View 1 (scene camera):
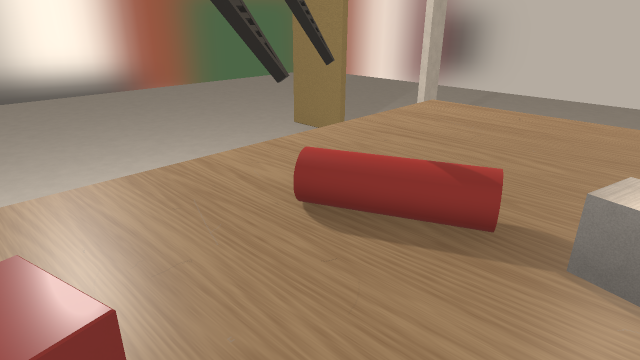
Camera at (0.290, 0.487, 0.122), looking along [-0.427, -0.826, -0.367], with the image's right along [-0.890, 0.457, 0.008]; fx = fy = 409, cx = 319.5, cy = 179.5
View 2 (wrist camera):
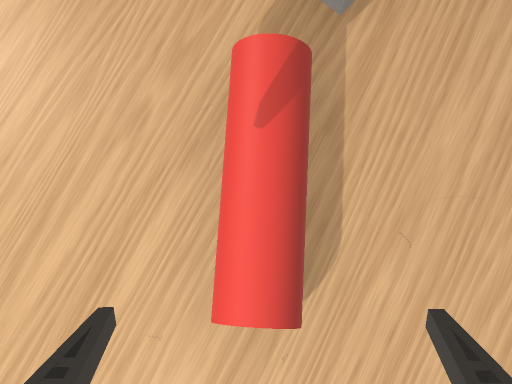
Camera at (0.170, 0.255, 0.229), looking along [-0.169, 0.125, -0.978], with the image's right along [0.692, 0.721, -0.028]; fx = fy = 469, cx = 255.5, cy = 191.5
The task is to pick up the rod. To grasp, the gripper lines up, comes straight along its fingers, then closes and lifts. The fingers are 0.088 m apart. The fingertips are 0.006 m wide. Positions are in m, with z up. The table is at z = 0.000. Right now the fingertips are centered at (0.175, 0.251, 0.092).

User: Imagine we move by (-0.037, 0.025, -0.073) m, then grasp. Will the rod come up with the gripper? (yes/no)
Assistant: yes
